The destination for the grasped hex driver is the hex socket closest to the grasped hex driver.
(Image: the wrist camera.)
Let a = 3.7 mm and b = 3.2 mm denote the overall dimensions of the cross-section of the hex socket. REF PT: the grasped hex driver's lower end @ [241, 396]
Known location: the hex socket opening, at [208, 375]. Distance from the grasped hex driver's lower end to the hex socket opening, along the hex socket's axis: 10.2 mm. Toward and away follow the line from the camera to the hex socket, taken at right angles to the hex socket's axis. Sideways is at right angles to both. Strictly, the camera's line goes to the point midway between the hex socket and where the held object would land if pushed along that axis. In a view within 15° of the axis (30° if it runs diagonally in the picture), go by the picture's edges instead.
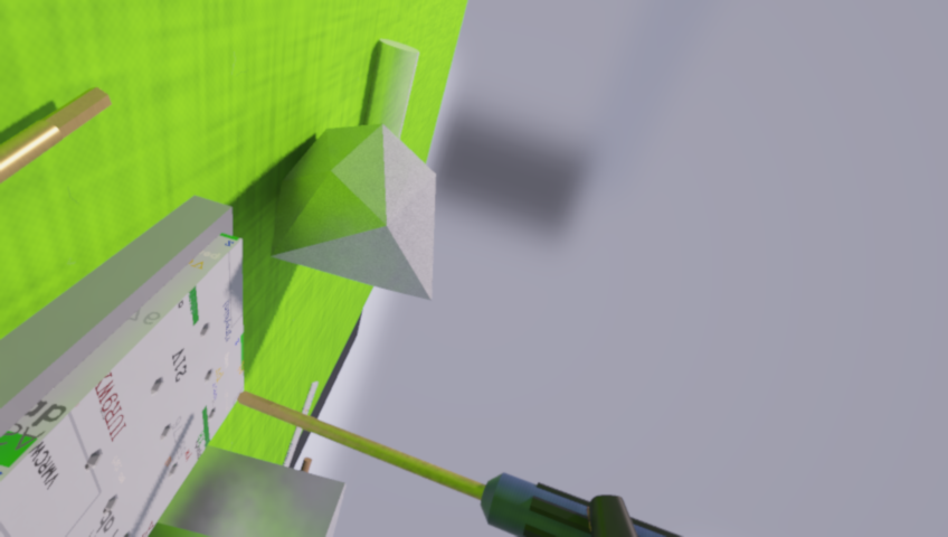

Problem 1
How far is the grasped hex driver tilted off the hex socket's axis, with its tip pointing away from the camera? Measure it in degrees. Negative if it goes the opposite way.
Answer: 21

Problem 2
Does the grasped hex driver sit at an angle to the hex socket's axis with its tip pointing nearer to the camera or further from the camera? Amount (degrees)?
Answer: further, 21°

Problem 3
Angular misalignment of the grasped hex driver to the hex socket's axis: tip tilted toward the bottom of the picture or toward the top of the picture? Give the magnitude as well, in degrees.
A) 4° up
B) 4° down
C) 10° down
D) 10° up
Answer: A

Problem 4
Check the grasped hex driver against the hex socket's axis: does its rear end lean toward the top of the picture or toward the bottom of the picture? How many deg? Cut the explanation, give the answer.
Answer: down, 4°

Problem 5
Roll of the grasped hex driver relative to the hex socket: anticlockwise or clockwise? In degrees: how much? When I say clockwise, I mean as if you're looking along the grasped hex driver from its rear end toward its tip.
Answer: Unclear from this view: probably between 13° clockwise and 24° anticlockwise. I'd look again from closer, or from another side.
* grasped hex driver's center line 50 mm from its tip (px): [418, 466]
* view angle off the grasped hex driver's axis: 53°
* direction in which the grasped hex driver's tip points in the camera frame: [-0.93, -0.23, 0.29]
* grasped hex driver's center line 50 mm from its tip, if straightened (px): [430, 450]
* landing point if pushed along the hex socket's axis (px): [201, 385]
